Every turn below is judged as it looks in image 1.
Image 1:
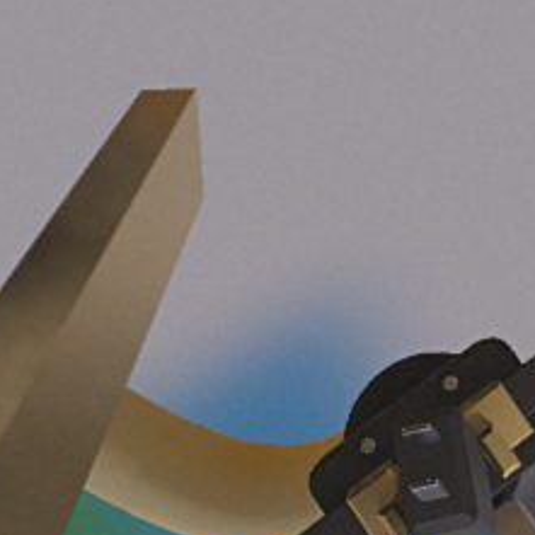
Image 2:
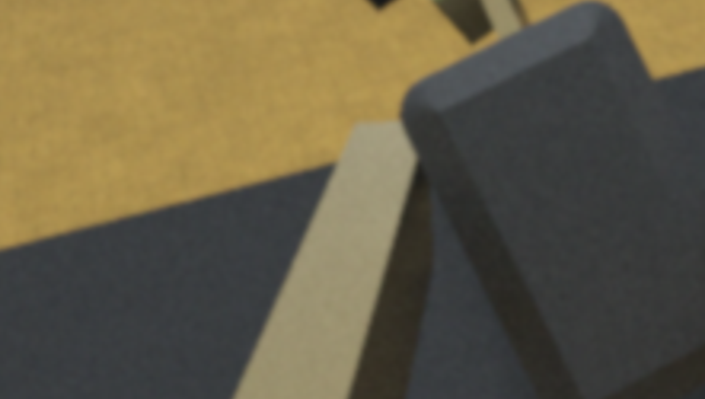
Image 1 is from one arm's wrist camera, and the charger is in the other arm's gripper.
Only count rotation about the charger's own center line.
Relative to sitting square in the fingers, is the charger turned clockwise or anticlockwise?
clockwise

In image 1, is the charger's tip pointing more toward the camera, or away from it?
toward

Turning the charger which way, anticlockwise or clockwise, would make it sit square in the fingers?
anticlockwise
